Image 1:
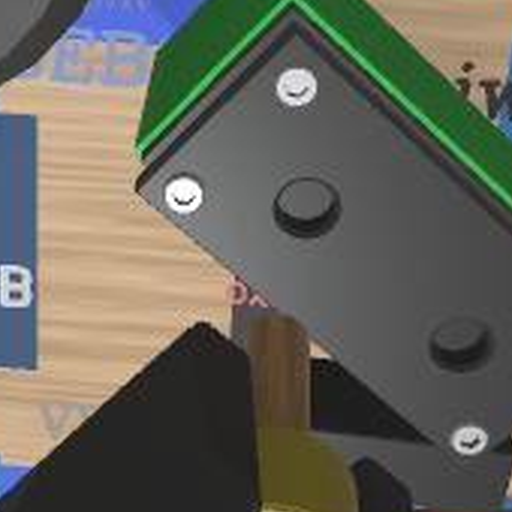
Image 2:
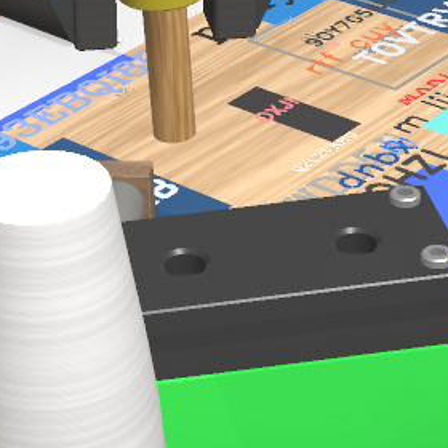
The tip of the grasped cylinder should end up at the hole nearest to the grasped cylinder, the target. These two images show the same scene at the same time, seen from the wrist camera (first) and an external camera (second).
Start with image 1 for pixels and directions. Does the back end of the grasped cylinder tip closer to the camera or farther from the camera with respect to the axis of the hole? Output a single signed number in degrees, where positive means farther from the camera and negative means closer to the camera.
-1
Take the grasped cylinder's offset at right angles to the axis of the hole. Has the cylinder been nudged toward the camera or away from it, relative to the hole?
Away from it
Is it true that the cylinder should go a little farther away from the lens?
No
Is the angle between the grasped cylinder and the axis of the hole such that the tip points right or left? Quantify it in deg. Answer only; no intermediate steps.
2° right
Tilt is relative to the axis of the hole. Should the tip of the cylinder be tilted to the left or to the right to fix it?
The tip should be tilted to the left.
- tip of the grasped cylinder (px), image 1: (277,341)
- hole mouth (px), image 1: (306,208)
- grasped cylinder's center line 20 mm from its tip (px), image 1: (274,437)
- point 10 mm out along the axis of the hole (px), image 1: (310,239)
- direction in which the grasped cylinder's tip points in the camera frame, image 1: [0.12, -0.43, 0.90]
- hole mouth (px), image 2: (184,261)
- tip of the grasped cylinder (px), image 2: (174,132)
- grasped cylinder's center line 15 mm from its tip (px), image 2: (168,61)
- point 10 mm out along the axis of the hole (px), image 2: (182,218)
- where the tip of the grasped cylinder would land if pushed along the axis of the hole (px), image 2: (181,278)
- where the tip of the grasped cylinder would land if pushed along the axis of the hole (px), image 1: (272,226)
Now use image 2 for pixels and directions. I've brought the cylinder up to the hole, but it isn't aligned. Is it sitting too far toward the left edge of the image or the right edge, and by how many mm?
The left edge, 0.8 mm
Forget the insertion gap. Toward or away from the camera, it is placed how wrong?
Too much toward the camera
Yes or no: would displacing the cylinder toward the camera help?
No
